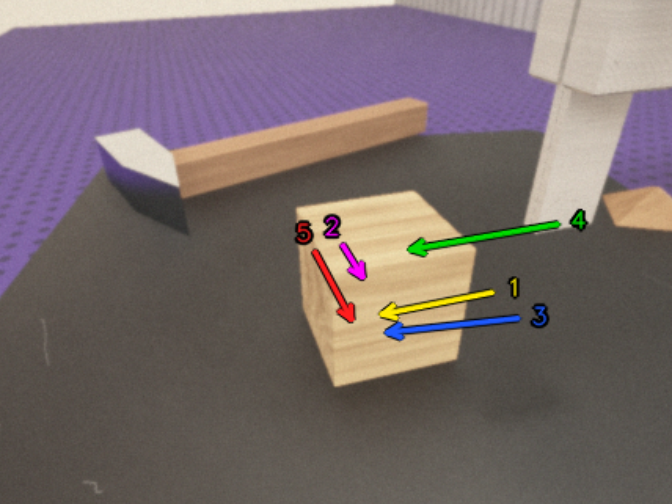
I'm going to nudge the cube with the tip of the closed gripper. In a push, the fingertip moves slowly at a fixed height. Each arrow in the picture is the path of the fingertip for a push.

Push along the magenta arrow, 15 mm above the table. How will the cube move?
It slides along with almost no turn.
